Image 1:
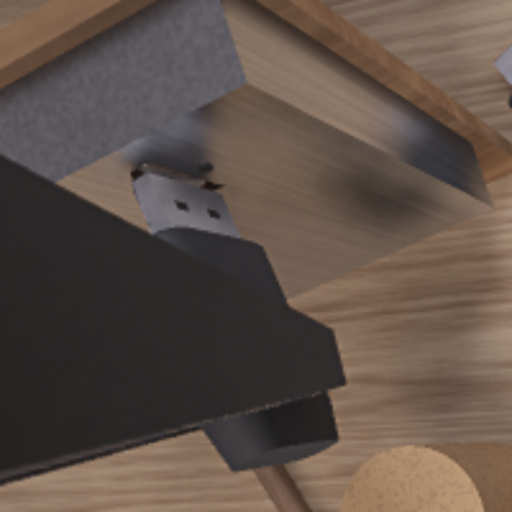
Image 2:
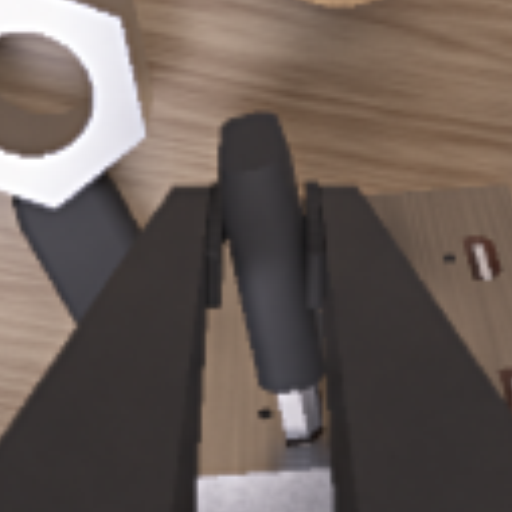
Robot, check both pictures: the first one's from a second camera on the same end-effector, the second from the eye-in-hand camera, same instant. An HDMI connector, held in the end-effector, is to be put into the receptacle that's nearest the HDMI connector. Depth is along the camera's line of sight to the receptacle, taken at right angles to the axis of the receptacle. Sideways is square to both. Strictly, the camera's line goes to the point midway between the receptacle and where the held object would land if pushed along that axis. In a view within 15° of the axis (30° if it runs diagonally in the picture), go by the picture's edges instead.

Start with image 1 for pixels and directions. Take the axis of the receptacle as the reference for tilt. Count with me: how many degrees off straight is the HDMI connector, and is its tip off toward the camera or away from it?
3 degrees, away from the camera.

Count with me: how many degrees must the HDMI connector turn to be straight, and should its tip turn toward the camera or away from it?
3 degrees, toward the camera.

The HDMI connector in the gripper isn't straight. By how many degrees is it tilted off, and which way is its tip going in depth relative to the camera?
3°, tip away from the camera

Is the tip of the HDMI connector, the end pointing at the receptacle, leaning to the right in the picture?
No
